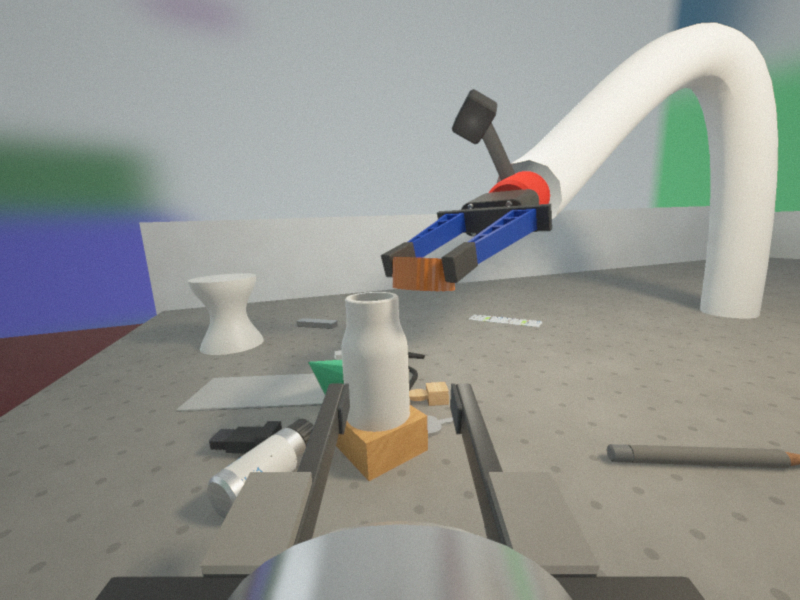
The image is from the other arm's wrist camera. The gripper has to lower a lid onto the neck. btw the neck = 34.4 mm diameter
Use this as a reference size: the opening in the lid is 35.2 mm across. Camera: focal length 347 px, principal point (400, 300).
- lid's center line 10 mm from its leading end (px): (424, 273)
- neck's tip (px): (371, 296)

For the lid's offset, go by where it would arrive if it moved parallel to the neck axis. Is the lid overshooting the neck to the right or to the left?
right
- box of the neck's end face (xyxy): [346, 291, 397, 302]

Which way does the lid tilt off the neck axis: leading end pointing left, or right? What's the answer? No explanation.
left

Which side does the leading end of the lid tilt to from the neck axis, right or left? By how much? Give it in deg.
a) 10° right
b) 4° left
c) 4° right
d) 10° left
b
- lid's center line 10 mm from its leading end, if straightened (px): (423, 273)

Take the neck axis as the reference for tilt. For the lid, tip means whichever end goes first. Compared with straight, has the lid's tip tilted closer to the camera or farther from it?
Closer to the camera.

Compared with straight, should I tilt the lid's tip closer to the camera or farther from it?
Farther from the camera.

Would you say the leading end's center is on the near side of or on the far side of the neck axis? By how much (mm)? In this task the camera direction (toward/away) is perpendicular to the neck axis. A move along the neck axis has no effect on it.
Can't tell exactly from this view: somewhere between 5.0 mm to the near side and 8.0 mm to the far side. I'd look again from closer, or from another side.
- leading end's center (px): (423, 288)
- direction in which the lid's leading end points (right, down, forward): [-0.04, 0.99, 0.11]
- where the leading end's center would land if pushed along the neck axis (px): (423, 293)
